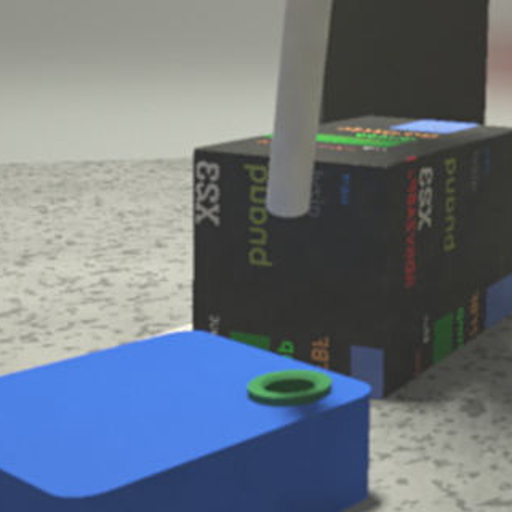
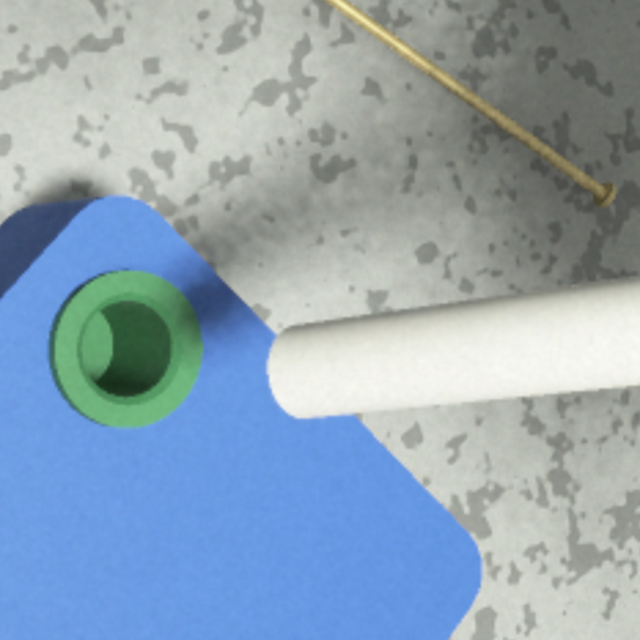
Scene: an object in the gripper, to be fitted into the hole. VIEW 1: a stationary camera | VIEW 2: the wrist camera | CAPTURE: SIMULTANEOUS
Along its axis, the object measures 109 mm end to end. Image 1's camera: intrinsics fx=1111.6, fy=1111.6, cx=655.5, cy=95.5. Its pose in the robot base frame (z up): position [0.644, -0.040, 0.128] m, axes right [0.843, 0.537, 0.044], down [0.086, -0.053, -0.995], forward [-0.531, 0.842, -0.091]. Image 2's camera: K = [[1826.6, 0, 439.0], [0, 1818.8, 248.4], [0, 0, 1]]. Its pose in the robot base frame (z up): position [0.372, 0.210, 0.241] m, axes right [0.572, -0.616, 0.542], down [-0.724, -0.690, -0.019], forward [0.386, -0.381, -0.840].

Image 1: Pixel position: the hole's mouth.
(290, 383)

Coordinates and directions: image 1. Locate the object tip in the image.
(287, 206)

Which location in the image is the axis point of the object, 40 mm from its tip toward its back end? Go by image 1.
(303, 55)

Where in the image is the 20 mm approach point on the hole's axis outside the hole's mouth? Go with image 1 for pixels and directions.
(291, 303)

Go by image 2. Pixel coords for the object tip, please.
(300, 371)

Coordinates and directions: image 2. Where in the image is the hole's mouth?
(130, 349)

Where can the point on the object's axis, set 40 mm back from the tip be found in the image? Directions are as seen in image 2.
(625, 332)

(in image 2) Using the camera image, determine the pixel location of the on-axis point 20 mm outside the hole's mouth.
(200, 353)

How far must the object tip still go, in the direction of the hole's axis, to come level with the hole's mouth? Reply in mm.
44.0 mm

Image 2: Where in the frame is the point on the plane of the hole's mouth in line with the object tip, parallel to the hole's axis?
(131, 358)

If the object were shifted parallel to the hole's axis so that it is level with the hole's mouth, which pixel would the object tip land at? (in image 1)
(285, 383)

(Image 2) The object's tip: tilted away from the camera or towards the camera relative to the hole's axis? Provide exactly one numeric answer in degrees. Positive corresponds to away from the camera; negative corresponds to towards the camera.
-19

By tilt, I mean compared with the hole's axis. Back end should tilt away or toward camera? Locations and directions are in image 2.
toward

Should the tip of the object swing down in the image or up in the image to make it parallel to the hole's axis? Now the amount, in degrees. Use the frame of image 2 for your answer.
Up, 8°

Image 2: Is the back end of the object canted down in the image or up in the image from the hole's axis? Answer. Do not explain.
Up
